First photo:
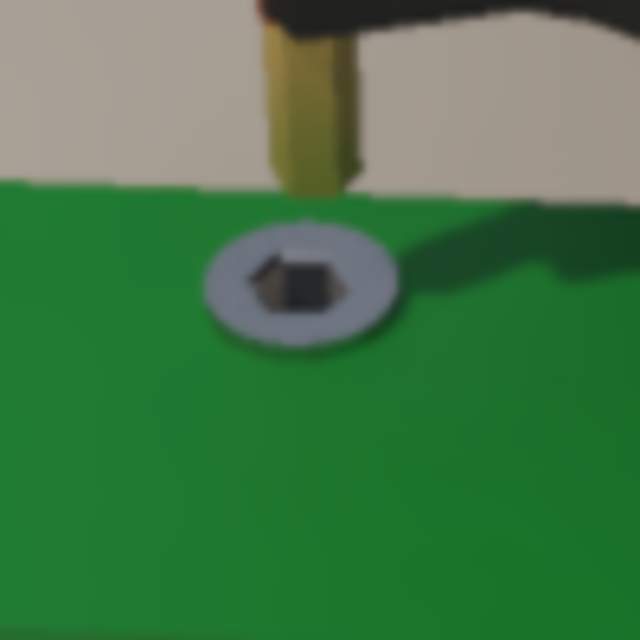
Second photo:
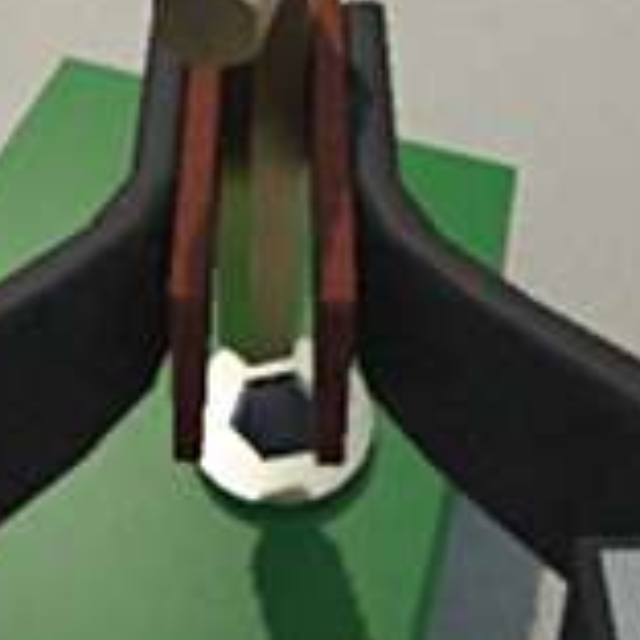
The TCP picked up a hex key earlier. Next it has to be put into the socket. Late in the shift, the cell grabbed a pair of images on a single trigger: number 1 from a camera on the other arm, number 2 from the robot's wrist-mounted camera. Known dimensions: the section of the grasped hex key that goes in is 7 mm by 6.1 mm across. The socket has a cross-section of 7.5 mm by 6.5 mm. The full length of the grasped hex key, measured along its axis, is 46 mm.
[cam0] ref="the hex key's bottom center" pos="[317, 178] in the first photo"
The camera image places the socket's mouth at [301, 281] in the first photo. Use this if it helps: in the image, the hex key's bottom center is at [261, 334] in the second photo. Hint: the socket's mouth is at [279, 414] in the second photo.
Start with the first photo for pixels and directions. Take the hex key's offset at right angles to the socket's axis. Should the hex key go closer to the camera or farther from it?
Farther
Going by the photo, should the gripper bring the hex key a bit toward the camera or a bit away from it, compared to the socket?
A bit away from the camera, 1.5 mm.
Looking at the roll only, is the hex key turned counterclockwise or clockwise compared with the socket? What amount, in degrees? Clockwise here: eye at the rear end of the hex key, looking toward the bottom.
3° counterclockwise
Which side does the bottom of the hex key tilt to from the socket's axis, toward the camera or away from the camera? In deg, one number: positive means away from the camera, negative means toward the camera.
0
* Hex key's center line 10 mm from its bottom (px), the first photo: [311, 68]
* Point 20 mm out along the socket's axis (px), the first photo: [289, 71]
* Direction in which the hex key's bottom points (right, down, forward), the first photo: [0.01, 0.75, 0.66]
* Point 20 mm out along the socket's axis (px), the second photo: [285, 238]
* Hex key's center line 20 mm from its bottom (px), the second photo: [265, 140]
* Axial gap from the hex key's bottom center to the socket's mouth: 11.2 mm
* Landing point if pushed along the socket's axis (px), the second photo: [258, 429]
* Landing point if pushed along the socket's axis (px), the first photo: [323, 292]
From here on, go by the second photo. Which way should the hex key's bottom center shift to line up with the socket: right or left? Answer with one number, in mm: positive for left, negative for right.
-1.7
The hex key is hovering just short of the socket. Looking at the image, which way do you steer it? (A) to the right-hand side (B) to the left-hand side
A
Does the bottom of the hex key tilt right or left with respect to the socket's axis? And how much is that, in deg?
0°
